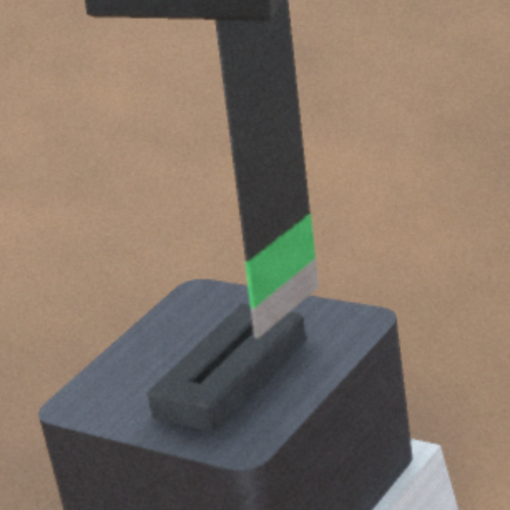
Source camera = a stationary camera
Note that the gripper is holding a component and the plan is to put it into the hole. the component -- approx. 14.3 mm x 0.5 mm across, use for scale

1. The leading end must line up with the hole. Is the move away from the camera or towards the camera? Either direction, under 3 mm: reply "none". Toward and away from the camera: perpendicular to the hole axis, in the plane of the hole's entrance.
Away

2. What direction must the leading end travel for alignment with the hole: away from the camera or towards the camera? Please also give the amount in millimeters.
11.2 mm away

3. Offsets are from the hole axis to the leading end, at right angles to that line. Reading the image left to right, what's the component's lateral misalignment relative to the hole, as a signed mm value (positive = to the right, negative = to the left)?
+8.4 mm

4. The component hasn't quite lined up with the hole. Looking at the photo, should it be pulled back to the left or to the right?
It should be pulled back to the left.

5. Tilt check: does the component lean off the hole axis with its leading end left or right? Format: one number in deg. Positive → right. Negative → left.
-2

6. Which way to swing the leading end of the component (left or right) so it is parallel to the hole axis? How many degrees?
2° right

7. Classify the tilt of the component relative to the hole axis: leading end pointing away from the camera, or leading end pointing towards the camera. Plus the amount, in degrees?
3° towards

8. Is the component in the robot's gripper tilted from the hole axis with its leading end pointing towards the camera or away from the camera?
Towards

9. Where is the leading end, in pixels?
(287, 311)

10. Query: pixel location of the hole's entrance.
(226, 351)

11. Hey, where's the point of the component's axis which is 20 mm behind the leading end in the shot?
(269, 158)

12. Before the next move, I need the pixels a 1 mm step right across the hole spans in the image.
7.6

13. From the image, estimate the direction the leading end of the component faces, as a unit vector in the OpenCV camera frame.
[0.18, 0.87, 0.46]

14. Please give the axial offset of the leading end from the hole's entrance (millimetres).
10.8

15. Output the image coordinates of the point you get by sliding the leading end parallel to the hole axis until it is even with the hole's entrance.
(299, 385)

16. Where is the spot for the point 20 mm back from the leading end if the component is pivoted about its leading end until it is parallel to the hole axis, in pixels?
(263, 163)

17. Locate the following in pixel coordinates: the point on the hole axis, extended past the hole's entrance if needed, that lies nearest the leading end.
(212, 280)
